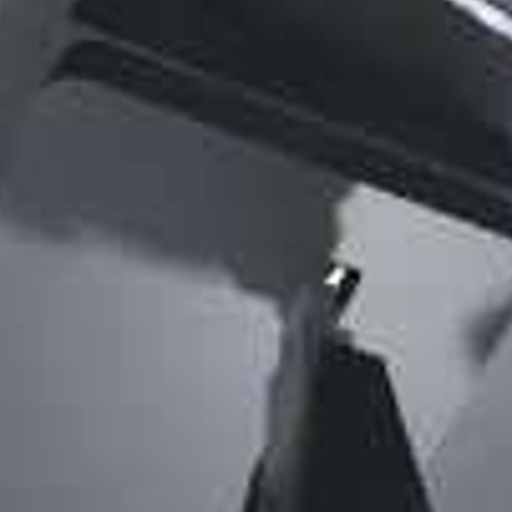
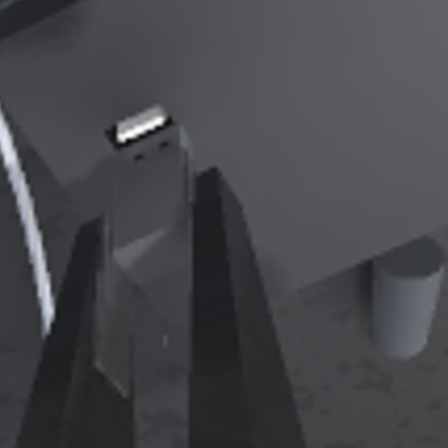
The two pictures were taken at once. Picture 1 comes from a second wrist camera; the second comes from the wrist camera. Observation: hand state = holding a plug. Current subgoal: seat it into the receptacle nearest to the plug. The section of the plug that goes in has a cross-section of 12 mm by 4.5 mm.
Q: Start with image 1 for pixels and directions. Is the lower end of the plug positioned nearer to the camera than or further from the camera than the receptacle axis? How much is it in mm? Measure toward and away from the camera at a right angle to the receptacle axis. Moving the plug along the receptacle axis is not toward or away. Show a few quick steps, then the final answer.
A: Image 1: tip at x=306, y=309, receptacle at x=332, y=298
Image 2: tip at x=156, y=144, receptacle at x=138, y=128
Let g be the gap along the axis, d the offset away from image 1's camera, and s the offset to the right in image 1
s ≈ -4.0 mm
In image 1 it looks 1.5 mm out along the axis: 0.54 g + 0.84 d + 0.02 s = 1.5
In image 2 it looks 3.0 mm out along the axis: 0.55 g - 0.68 d - 0.49 s = 3.0
Solving: g = 2.3 mm, d = 0.4 mm
So: Further, 0.4 mm
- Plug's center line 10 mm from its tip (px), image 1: x=308, y=350
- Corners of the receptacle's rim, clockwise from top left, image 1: x=333, y=260, x=364, y=271, x=331, y=334, x=301, y=324
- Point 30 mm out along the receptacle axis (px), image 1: x=337, y=419
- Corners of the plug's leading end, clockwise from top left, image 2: x=123, y=148, x=179, y=121, x=190, y=139, x=134, y=166
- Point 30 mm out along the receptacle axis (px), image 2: x=136, y=228
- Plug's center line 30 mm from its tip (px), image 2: x=161, y=238
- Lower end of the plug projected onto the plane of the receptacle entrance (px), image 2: x=156, y=137
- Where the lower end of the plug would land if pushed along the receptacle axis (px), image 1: x=306, y=301
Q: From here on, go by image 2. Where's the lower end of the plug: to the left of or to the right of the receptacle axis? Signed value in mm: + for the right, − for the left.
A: 3.4
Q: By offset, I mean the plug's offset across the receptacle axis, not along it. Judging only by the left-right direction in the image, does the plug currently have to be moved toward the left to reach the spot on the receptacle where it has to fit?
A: Yes
